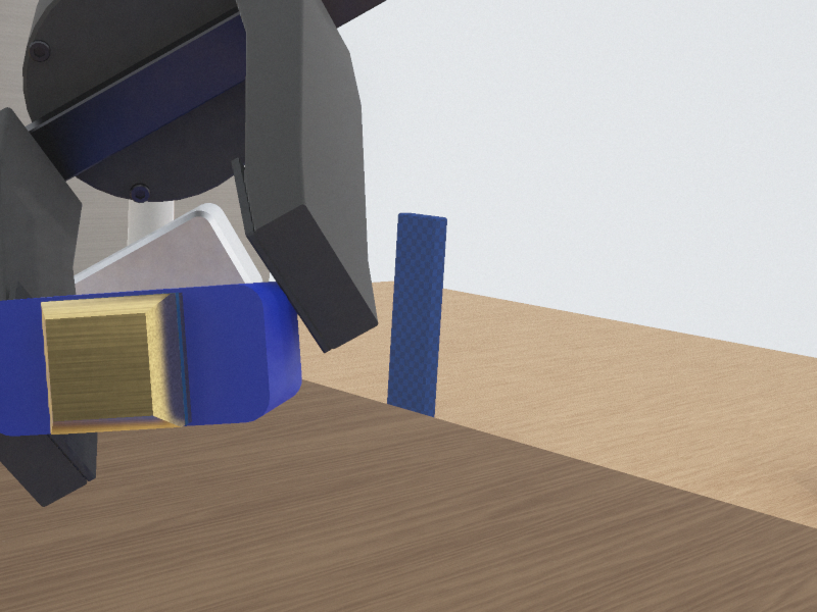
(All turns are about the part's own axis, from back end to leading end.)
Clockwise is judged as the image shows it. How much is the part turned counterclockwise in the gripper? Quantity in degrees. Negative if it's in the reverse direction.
-25
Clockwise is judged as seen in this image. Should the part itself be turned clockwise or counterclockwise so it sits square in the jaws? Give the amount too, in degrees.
25 degrees counterclockwise
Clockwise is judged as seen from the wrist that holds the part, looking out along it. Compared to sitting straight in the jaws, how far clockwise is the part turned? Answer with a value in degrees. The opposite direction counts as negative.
-25
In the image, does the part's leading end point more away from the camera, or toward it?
toward
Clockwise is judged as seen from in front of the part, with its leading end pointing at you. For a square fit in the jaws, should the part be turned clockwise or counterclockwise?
counterclockwise
